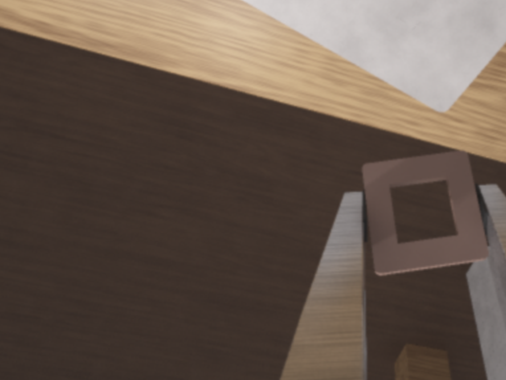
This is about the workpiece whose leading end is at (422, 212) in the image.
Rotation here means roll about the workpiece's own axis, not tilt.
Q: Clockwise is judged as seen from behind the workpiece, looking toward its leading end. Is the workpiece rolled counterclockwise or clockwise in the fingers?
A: Counterclockwise
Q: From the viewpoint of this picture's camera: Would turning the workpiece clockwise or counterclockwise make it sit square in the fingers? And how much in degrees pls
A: Clockwise, 5°
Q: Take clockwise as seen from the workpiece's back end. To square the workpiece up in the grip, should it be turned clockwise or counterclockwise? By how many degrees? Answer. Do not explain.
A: Clockwise, 5°
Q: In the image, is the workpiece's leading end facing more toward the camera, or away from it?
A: Away
